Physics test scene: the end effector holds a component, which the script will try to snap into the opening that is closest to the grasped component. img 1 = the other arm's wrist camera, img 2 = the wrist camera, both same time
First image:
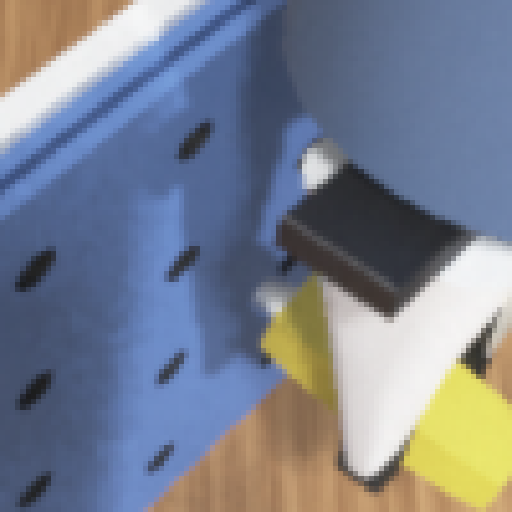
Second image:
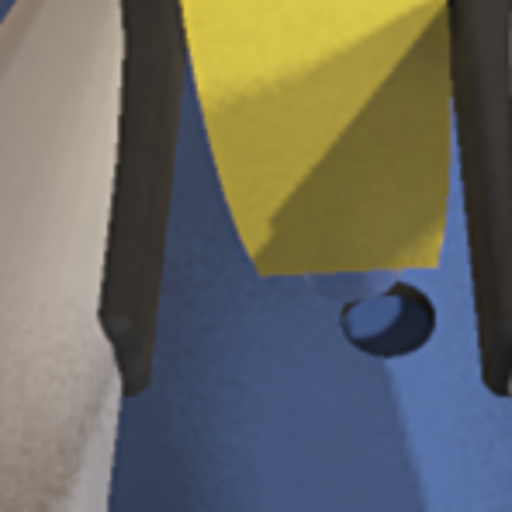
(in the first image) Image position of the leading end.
(261, 288)

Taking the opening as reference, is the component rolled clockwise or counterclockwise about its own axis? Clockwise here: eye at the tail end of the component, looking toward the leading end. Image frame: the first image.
clockwise

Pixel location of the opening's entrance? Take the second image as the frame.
(388, 318)

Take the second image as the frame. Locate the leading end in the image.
(352, 268)

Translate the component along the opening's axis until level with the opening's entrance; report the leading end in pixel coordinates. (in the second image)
(349, 342)

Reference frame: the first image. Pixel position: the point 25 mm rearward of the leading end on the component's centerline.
(377, 373)

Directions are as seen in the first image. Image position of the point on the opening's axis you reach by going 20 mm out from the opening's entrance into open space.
(270, 324)

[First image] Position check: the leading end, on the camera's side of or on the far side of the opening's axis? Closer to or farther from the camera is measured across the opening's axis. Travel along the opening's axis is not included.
far side

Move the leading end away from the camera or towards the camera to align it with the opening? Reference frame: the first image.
towards

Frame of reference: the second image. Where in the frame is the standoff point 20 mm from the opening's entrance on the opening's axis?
(398, 212)

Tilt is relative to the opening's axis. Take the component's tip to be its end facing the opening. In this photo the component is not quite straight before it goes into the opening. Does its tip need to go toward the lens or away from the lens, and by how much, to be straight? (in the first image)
Away from the lens, 11°

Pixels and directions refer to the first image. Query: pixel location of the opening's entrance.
(182, 263)

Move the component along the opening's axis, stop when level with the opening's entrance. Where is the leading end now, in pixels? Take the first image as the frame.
(197, 245)

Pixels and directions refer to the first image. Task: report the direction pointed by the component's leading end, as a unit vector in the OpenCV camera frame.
[-0.77, -0.59, 0.23]

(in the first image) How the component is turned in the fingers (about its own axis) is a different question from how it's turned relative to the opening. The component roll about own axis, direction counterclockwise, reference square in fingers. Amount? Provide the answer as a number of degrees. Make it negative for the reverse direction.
0

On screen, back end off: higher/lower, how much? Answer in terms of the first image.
Lower, 2°

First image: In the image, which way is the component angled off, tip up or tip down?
Tip up
